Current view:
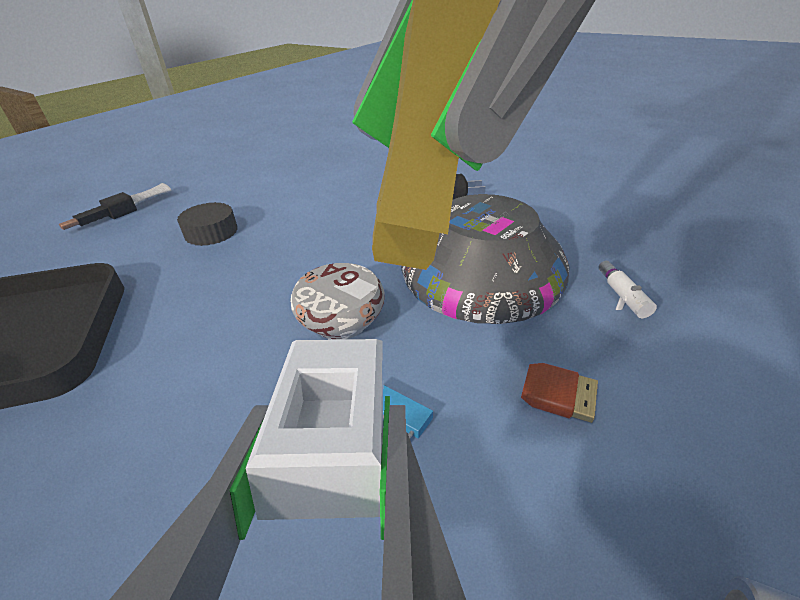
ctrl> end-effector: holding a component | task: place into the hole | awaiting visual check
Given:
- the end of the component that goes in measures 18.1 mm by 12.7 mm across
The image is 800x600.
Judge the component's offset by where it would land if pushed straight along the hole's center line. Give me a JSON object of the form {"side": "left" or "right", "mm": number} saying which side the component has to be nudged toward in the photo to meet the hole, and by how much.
{"side": "left", "mm": 18.3}
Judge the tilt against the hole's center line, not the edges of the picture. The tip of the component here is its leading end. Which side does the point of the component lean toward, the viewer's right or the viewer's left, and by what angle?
The viewer's left, 11°
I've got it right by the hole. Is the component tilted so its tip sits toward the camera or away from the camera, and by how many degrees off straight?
Tip toward the camera, 8°
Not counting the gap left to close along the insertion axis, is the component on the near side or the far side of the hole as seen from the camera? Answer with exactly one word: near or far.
far
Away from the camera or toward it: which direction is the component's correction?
Toward the camera.
